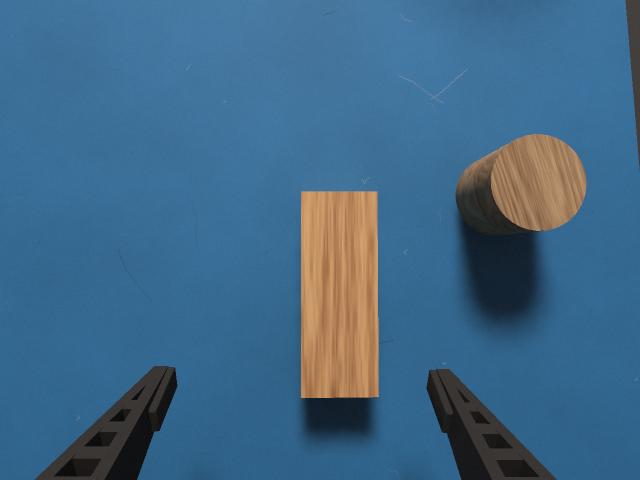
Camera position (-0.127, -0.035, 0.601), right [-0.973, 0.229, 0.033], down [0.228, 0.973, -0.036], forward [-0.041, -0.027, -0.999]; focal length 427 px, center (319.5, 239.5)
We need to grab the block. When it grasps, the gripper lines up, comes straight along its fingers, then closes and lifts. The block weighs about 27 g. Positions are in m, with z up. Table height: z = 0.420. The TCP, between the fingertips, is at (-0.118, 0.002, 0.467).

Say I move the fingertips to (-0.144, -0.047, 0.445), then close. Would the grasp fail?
Yes.

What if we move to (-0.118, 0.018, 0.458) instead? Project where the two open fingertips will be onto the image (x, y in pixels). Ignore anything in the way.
(196, 418) and (431, 419)

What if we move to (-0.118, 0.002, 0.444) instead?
(195, 358) and (409, 360)
